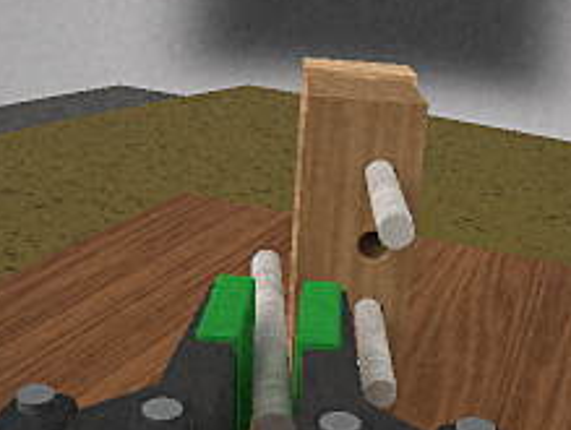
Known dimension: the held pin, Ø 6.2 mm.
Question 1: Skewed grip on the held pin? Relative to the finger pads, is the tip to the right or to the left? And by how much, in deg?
6 degrees left

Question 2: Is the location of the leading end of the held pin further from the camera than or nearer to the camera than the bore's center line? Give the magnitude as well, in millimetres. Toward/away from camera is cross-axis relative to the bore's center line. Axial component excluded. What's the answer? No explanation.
3 mm further

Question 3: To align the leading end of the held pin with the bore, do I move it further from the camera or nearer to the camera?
nearer

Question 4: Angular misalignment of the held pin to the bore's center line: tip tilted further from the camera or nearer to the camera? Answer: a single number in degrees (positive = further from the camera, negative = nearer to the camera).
-1

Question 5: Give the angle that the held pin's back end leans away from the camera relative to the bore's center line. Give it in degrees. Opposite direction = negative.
+1
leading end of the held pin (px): (266, 263)
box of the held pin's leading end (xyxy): [251, 249, 280, 276]
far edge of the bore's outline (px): (373, 260)
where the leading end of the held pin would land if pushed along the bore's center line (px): (266, 259)
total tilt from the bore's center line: 4 degrees
